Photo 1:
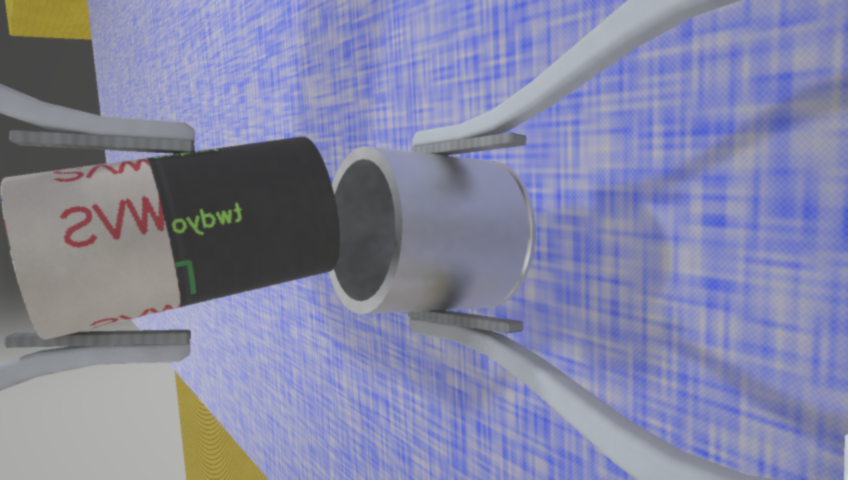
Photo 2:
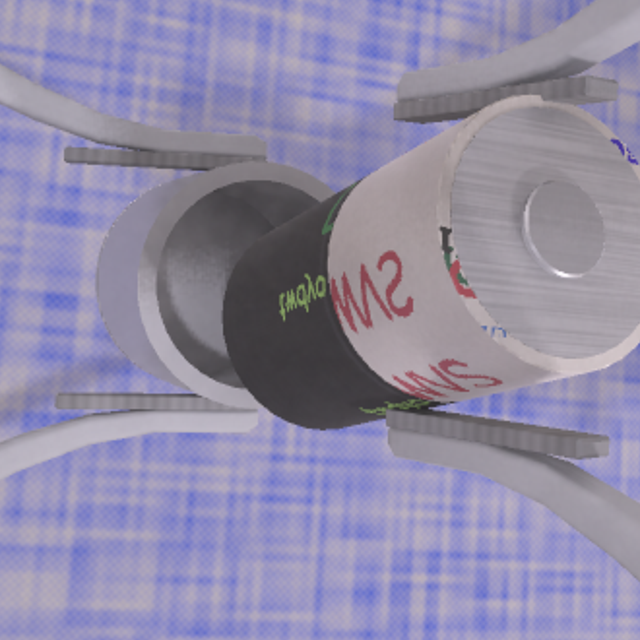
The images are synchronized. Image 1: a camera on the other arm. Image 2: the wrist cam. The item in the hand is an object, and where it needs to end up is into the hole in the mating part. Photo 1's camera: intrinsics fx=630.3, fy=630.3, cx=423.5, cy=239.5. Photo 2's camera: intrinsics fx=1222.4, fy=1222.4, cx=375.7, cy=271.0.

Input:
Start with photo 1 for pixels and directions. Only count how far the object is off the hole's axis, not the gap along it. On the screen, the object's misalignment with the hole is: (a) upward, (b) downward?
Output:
(a) upward
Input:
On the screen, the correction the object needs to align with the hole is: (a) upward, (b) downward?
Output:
(b) downward
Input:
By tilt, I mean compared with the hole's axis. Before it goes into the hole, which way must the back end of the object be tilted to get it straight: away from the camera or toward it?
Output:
The back end must be tilted 7° toward the camera.
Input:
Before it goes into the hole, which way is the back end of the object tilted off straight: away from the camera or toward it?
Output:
The back end is tilted 7° away from the camera.
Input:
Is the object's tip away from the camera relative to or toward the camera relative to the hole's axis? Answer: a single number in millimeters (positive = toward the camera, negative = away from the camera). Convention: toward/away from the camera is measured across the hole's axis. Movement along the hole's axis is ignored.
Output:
-7
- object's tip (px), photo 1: (315, 204)
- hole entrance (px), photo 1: (359, 230)
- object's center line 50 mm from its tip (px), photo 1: (85, 248)
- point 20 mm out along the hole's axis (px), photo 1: (278, 227)
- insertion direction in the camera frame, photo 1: [0.84, 0.02, 0.55]
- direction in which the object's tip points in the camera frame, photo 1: [0.88, -0.20, 0.42]
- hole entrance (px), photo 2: (260, 285)
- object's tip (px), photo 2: (319, 325)
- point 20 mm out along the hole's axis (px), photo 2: (301, 287)
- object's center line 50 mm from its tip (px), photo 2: (504, 252)
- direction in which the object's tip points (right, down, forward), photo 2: [-0.49, 0.21, 0.84]
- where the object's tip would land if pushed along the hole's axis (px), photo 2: (302, 322)
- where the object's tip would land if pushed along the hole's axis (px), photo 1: (346, 206)
